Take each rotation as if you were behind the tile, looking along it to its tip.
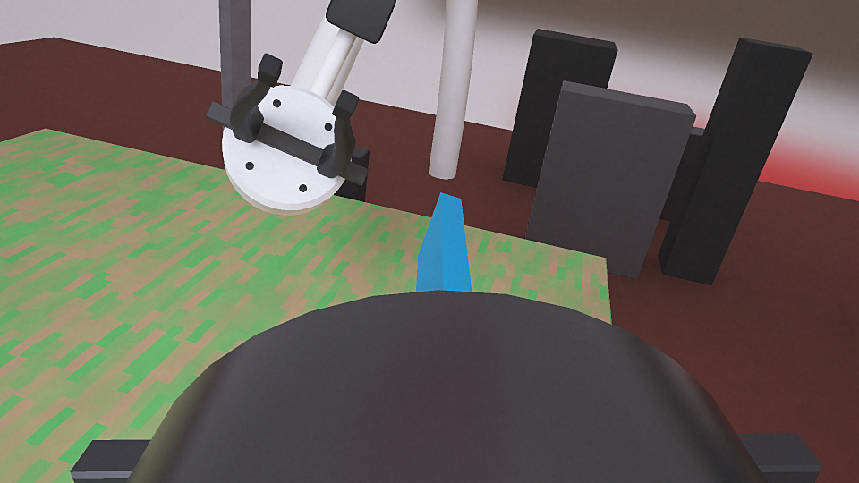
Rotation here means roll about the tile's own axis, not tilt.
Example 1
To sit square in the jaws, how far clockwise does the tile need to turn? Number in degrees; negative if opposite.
-19.3
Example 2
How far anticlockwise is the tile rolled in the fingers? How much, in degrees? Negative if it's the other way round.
-19.3
